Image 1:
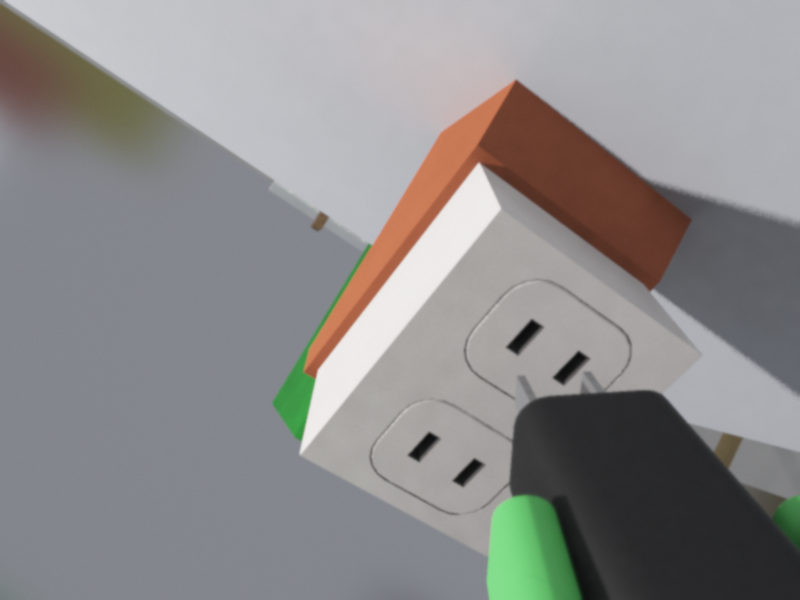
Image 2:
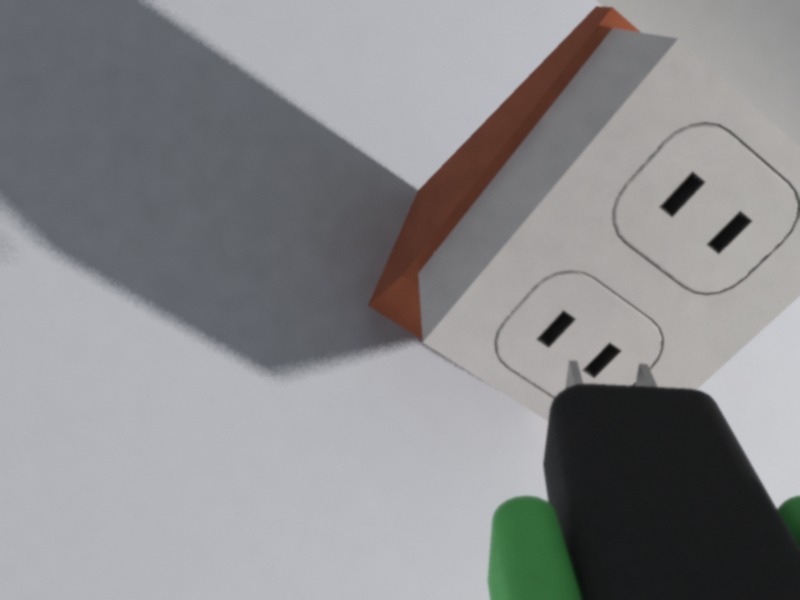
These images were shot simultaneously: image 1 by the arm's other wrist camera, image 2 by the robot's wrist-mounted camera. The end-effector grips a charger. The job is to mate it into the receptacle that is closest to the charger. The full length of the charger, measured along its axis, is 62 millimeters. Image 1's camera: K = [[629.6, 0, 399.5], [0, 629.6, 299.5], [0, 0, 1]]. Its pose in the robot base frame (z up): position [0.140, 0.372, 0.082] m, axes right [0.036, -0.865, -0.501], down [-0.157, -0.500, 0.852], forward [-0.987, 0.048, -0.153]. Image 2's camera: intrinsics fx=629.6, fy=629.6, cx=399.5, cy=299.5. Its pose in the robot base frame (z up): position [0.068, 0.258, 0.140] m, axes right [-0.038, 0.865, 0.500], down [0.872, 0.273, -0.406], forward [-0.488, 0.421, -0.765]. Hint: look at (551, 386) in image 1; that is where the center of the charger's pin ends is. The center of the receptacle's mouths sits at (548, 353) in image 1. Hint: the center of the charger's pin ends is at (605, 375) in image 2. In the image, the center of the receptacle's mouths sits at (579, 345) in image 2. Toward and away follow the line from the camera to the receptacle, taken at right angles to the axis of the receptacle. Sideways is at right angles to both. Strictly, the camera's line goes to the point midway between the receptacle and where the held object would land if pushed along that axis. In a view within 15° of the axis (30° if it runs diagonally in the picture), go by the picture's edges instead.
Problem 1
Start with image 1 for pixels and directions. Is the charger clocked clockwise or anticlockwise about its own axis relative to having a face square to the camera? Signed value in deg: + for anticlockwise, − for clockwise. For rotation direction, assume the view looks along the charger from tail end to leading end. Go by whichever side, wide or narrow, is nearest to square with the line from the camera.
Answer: -30.6
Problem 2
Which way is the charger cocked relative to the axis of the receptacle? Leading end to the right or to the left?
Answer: Left
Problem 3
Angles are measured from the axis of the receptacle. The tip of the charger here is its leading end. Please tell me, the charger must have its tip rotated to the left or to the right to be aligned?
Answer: To the right.
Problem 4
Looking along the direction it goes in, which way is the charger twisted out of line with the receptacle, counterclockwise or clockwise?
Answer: It's twisted 36.0° counterclockwise out of line.
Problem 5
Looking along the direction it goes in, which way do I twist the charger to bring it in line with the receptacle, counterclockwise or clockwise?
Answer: Twist it 36.0° clockwise.
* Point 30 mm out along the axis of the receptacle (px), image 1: (587, 446)
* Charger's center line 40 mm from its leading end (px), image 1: (647, 548)
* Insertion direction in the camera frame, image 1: [0.00, -0.44, 0.90]
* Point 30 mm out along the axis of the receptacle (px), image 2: (626, 437)
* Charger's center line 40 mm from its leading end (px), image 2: (661, 545)
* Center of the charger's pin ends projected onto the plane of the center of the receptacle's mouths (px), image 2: (588, 343)
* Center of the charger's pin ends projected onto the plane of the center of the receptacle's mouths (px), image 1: (539, 354)
